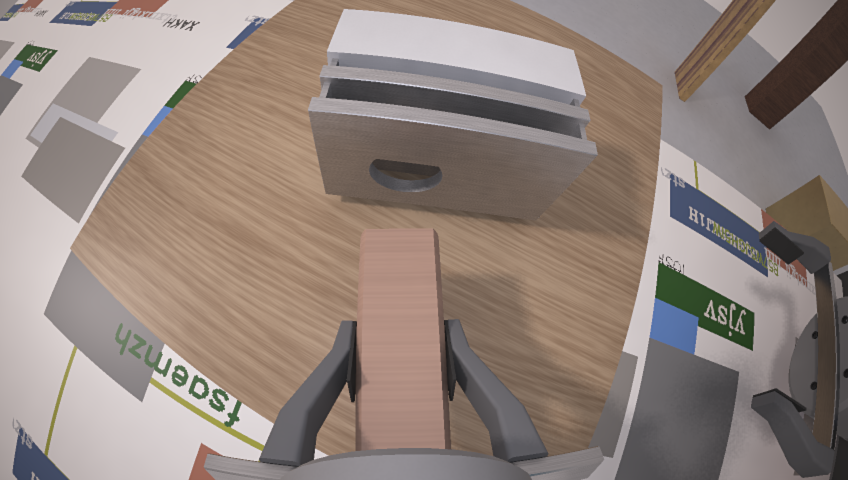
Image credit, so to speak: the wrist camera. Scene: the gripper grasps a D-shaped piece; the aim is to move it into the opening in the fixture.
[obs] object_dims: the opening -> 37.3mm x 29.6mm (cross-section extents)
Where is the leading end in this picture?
[399, 240]
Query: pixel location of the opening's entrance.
[405, 174]
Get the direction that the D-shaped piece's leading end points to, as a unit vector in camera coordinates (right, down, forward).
[-0.04, -0.86, 0.50]
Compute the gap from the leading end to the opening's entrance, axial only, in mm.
36.8 mm
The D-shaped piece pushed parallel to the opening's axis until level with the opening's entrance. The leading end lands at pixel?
[407, 172]
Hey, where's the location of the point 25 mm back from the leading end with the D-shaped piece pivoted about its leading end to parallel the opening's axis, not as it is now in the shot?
[394, 293]
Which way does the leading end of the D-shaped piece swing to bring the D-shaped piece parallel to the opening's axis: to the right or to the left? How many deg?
Right, 5 degrees
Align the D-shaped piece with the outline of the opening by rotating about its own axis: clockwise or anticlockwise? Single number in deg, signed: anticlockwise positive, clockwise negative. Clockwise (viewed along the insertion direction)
-5
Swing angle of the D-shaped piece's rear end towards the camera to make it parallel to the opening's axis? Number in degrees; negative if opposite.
-9
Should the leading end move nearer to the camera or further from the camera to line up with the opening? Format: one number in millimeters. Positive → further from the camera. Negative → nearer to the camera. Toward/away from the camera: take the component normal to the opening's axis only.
+1.9
